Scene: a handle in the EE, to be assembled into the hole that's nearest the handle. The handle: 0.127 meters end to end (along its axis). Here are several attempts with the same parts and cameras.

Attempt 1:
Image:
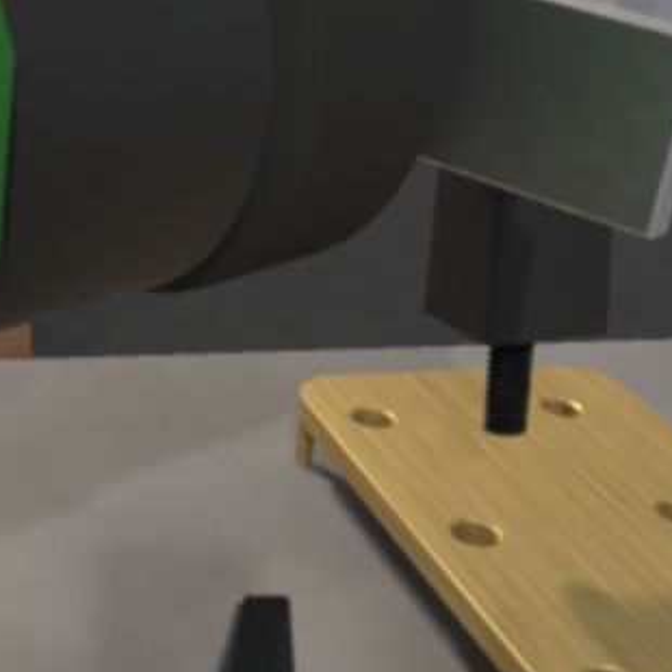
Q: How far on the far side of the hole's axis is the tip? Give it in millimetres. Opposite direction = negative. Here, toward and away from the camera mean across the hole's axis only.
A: -1

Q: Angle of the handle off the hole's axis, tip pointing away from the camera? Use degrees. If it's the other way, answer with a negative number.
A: -5

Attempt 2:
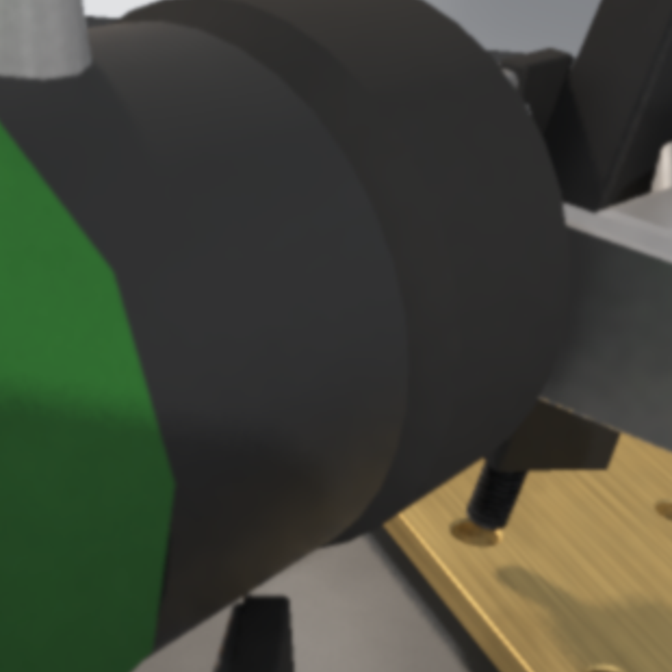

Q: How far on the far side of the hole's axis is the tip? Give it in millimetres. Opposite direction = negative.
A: -10

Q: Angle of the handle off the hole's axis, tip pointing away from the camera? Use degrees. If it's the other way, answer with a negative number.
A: 4

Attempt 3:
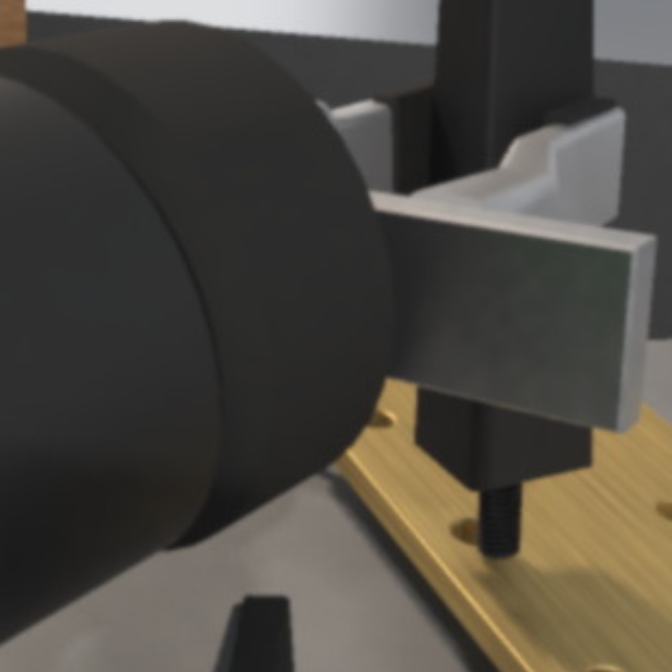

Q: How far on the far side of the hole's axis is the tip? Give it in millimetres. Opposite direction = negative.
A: -9

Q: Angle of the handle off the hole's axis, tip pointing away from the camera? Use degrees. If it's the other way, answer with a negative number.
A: 0

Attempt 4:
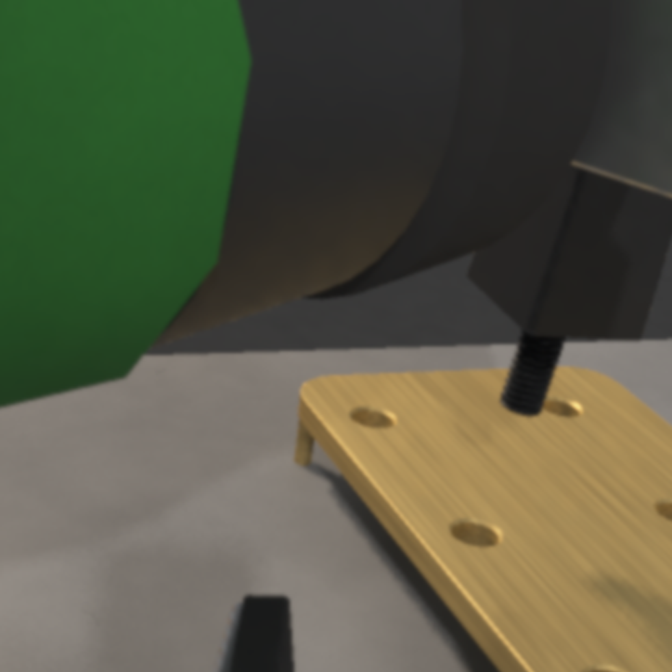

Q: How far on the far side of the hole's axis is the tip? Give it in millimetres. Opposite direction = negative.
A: 6

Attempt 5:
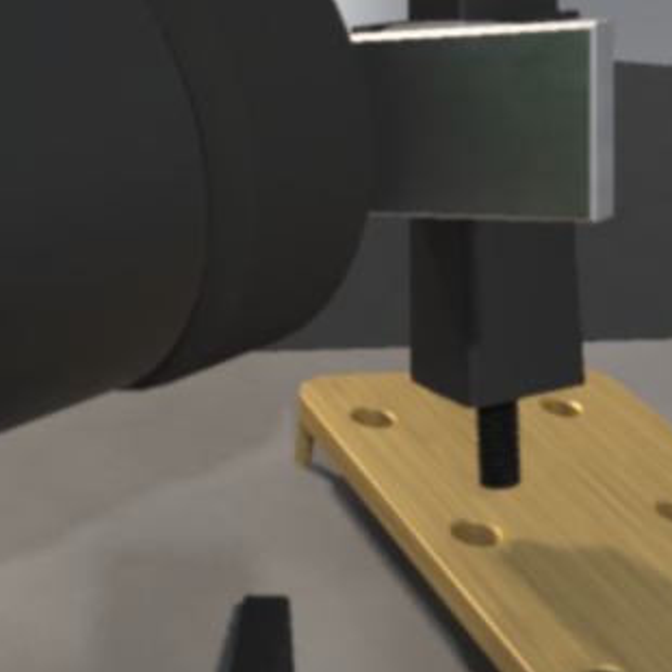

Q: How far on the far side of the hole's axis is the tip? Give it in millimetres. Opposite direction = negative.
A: 4

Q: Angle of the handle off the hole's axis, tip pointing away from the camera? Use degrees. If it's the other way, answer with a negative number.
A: -6

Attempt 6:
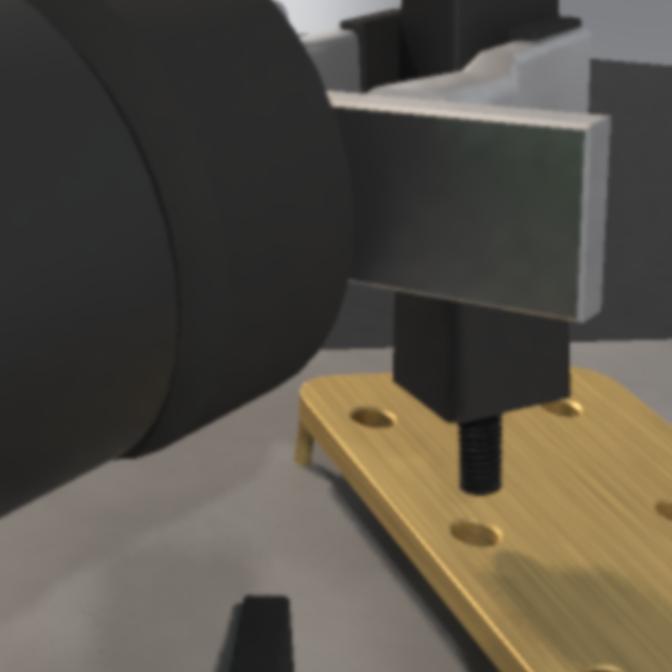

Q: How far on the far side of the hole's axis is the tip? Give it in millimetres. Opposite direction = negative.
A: -2

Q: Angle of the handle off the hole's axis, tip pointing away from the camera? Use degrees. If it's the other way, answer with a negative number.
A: 0

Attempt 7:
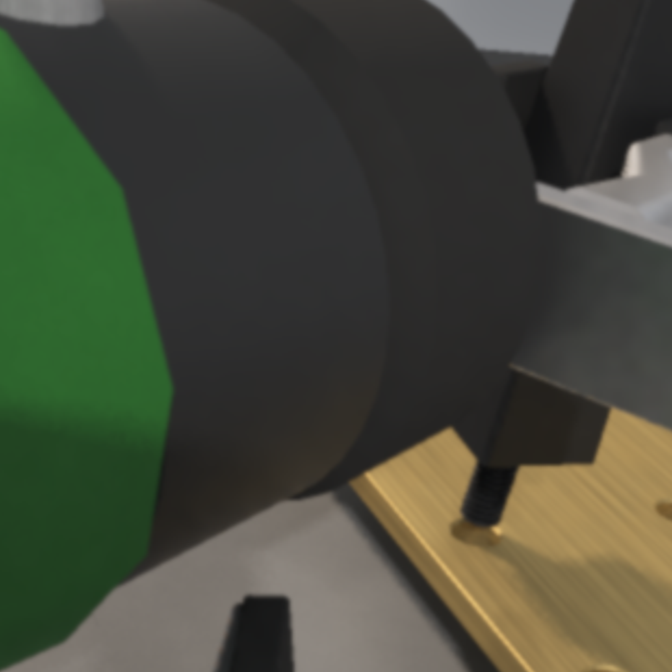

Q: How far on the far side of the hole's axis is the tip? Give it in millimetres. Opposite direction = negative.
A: 0

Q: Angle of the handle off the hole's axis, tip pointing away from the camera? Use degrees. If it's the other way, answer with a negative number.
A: 2

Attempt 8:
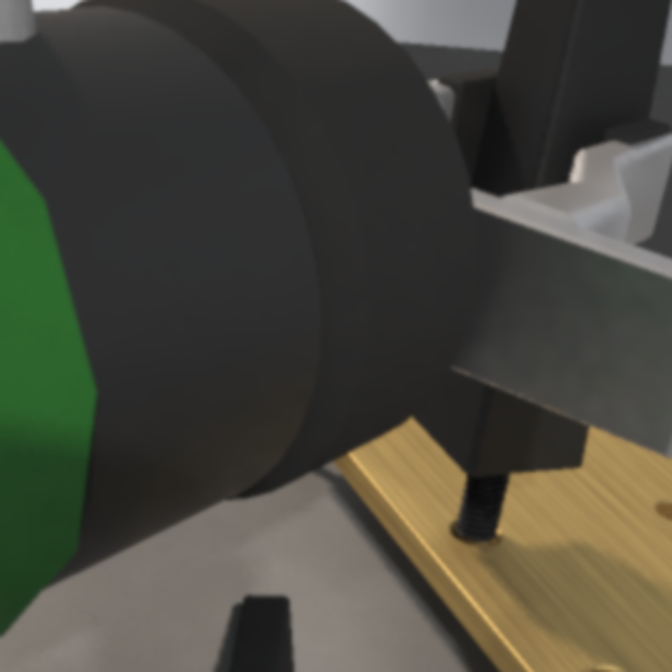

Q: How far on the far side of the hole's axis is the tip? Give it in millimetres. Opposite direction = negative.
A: 0

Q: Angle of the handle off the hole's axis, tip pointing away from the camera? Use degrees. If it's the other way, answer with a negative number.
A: 0
